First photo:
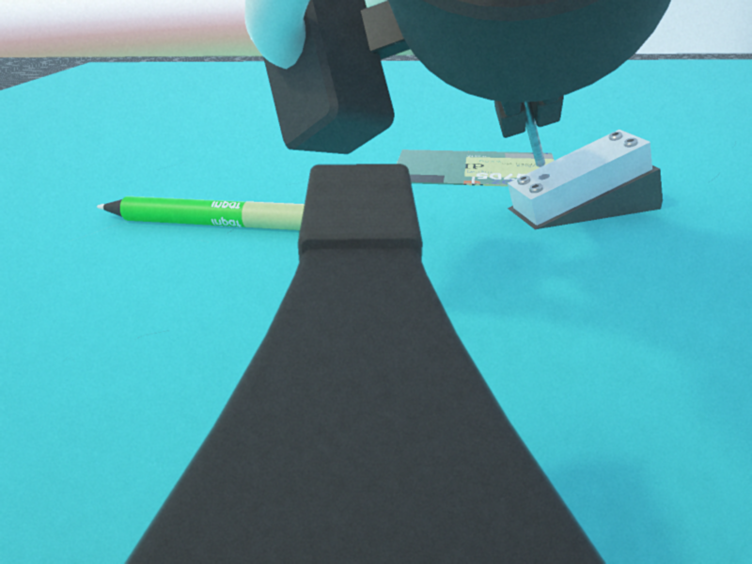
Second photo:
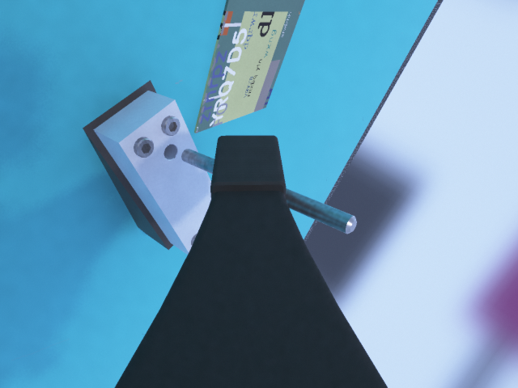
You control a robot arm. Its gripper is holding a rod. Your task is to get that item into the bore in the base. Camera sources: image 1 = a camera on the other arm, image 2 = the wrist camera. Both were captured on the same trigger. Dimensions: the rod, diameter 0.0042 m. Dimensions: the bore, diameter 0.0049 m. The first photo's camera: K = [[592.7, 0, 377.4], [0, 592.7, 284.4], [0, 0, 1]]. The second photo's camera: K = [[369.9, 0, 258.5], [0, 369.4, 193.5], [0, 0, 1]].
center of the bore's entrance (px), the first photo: [544, 176]
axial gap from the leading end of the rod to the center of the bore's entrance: 5 mm
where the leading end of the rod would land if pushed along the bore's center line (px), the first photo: [543, 174]
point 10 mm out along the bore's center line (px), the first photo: [539, 156]
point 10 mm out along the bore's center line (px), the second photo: [192, 162]
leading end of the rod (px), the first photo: [541, 165]
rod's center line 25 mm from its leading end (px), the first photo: [527, 112]
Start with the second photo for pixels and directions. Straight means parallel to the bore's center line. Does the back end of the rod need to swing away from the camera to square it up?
Yes
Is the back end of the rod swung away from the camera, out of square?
No
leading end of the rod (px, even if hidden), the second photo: [185, 154]
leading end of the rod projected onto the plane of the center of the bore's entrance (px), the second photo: [175, 150]
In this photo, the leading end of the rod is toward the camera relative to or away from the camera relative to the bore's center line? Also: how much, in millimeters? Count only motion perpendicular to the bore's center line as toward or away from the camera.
away, 1 mm
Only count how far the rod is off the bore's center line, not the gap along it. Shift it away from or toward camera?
Toward
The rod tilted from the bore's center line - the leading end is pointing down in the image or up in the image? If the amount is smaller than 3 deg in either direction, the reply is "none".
none
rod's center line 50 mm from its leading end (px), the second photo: [327, 215]
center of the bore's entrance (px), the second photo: [171, 152]
